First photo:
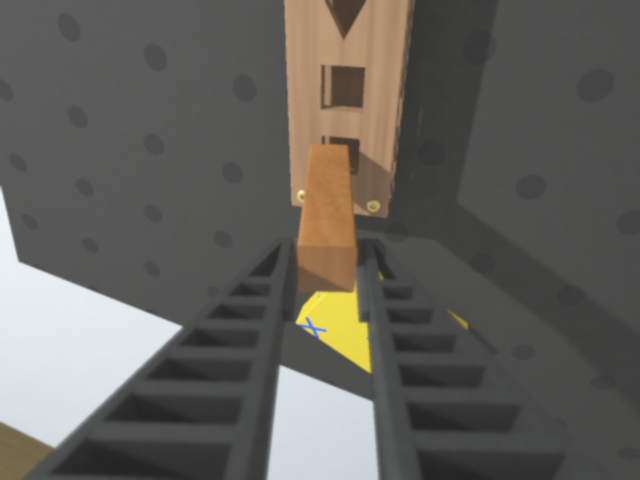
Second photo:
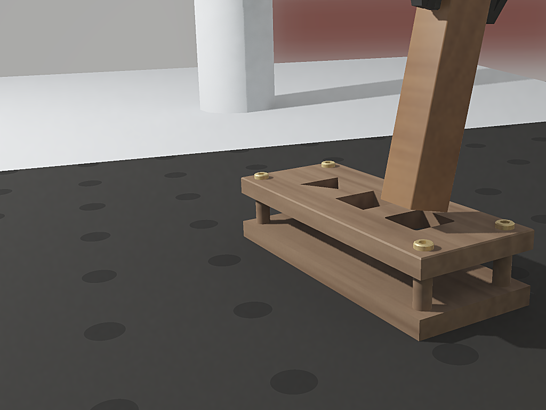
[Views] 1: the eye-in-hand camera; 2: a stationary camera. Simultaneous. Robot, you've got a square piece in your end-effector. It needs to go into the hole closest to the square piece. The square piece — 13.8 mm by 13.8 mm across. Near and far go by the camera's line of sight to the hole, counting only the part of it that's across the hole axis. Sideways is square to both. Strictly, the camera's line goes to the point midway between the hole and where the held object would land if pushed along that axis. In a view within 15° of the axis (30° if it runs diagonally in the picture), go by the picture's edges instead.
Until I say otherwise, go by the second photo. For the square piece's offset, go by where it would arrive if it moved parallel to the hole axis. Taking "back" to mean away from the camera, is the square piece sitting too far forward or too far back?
too far forward
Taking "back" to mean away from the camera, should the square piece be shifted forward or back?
back
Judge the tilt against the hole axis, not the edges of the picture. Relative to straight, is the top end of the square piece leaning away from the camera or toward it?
It leans 9.2 degrees away from the camera.
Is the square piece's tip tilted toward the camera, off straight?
Yes.
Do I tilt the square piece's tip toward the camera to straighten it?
No.
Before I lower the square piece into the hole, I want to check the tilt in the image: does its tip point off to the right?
No
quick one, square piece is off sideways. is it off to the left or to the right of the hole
to the left
